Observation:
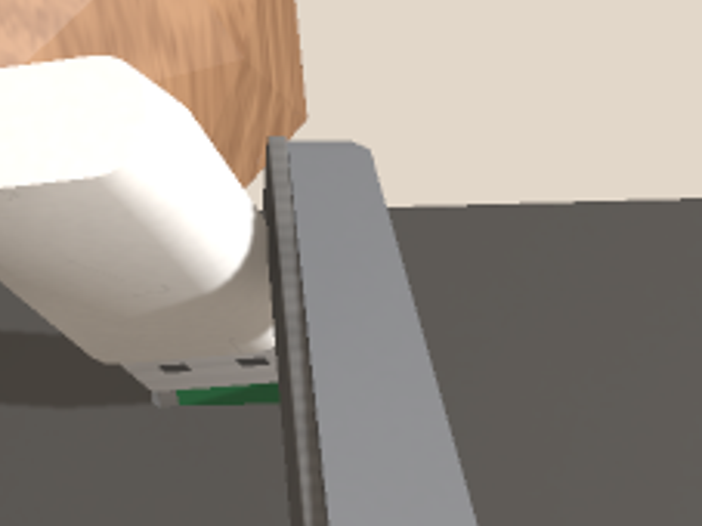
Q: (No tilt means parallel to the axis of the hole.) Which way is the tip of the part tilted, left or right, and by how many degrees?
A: Right, 12.5 degrees
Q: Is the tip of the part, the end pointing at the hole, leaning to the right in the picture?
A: Yes
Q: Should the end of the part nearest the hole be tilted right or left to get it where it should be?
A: left
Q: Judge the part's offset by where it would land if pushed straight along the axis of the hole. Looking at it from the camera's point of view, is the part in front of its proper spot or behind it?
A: front
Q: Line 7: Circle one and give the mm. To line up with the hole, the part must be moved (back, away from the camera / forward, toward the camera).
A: Back, away from the camera, 1.1 mm
